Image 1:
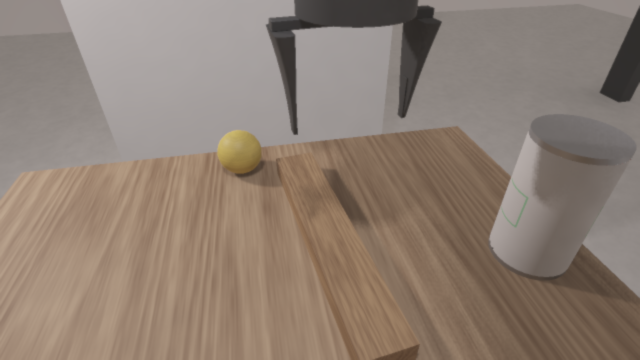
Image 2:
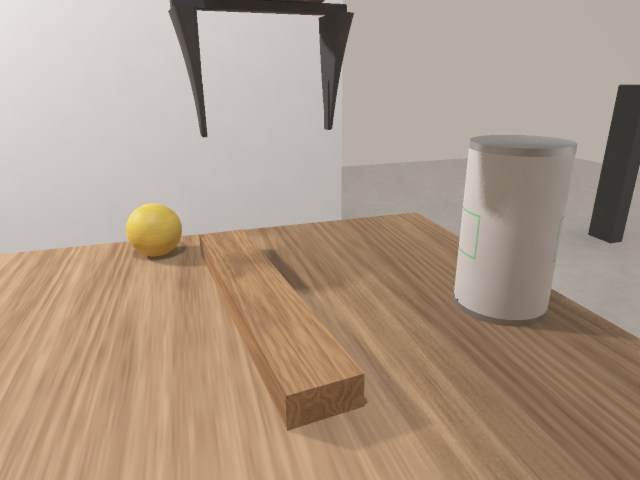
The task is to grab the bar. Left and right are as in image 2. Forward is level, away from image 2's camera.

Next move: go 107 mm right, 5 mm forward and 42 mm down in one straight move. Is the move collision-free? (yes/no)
no
